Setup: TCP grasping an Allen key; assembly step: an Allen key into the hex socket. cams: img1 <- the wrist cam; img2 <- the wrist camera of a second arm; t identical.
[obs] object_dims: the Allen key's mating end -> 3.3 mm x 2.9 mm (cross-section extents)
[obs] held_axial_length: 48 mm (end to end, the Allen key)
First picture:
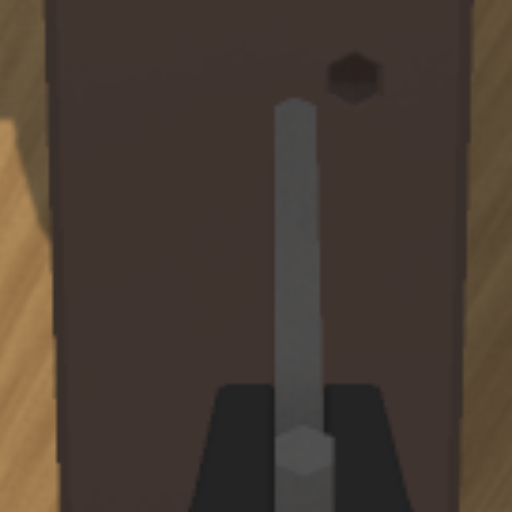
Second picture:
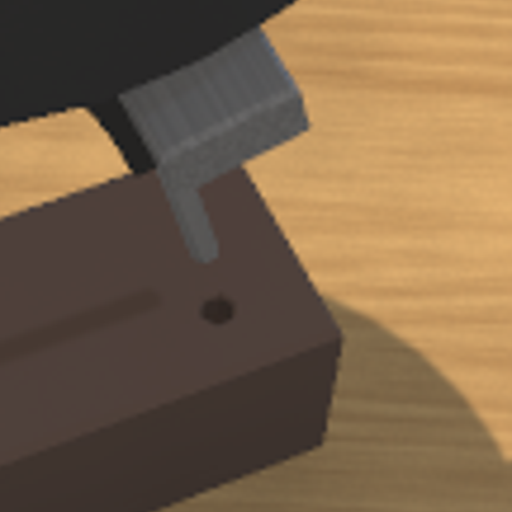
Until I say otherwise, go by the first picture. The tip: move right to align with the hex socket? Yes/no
yes
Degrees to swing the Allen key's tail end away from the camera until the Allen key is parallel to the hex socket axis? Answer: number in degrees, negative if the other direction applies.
-14
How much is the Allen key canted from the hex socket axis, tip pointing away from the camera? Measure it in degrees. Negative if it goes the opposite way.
-14
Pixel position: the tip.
[294, 113]
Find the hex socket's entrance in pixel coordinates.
[354, 81]
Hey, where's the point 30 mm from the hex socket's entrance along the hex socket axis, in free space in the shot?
[368, 284]
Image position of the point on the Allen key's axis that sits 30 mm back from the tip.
[298, 438]
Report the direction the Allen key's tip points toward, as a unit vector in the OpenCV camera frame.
[0.00, -0.52, 0.86]
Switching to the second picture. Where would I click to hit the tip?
[205, 252]
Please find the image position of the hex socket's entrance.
[217, 309]
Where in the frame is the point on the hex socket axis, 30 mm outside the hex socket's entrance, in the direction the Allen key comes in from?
[233, 154]
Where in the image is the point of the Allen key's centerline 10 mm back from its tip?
[189, 211]
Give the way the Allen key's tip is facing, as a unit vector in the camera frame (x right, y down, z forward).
[0.18, 0.42, 0.89]
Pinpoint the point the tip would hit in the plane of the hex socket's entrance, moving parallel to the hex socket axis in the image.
[202, 280]
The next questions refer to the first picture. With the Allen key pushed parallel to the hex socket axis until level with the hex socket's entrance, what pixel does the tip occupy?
[294, 79]
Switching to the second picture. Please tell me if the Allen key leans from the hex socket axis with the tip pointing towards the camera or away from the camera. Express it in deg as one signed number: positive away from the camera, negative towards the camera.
+8
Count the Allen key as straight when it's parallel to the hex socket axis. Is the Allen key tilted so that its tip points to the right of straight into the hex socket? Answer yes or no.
yes
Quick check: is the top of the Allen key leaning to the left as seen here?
Yes.
